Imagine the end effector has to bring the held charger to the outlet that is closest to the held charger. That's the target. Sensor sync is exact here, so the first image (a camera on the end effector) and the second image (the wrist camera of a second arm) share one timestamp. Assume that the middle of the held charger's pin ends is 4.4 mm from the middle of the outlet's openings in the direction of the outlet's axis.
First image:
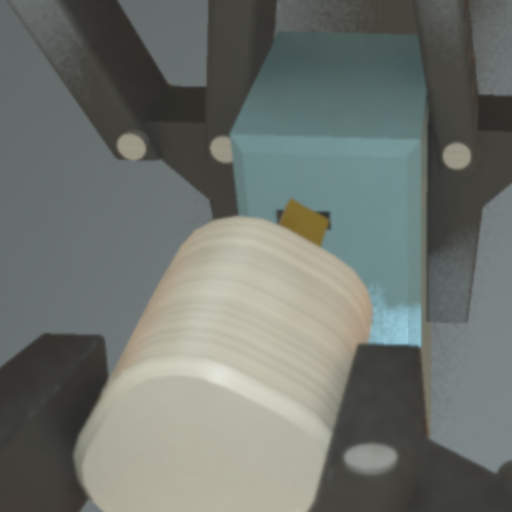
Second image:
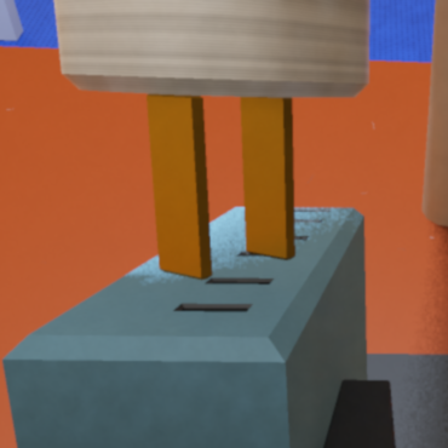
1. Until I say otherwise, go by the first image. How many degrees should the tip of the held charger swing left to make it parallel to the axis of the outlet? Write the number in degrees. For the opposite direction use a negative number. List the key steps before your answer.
Tip at x=287, y=243
30 mm back along its center line: x=243, y=366
If it were straight, that would be at x=249, y=366
The difference has a component of 6.4 px left
At about 8.26 px/mm, that's 6.4 / 8.26 = 0.8 mm
Its back end leans asin(0.8 / 30) = 2° that way, so its tip points right
Answer: 2
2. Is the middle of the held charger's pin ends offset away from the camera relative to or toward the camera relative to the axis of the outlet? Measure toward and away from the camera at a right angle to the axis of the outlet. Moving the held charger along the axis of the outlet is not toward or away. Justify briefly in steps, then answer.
The first image: tip at x=287, y=243, outlet at x=306, y=256
The second image: tip at x=230, y=265, outlet at x=227, y=293
Let g be the gap along the axis, d the offset away from the first image's camera, and s the offset to the right in the first image
s ≈ -3.2 mm
In the first image it looks -1.2 mm out along the axis: 0.53 g + 0.84 d + 0.02 s = -1.2
In the second image it looks 3.0 mm out along the axis: 0.97 g + 0.2 d + 0.13 s = 3.0
Solving: g = 4.4 mm, d = -4.1 mm
Answer: Toward
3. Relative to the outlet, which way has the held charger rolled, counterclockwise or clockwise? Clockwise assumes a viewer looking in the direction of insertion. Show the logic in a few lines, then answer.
Across its tip, its midline runs from x=268, y=232 to x=306, y=253
Matched to the outlet, that would run from x=265, y=242 to x=308, y=243
So it's rolled about 32° clockwise
Answer: Clockwise
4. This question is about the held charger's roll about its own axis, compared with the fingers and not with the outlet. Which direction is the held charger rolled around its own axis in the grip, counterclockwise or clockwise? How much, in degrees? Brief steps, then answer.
Across its tip, its midline runs from x=268, y=232 to x=306, y=253
Square in the fingers, that would run from x=265, y=242 to x=308, y=243
So it's rolled about 32° clockwise
Answer: Clockwise, 32°
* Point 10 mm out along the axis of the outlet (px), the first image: x=296, y=292
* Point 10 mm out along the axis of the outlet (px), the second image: x=221, y=207
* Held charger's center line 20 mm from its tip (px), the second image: x=221, y=72
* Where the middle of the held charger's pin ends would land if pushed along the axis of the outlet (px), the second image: x=233, y=304
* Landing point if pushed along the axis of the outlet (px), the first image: x=291, y=228
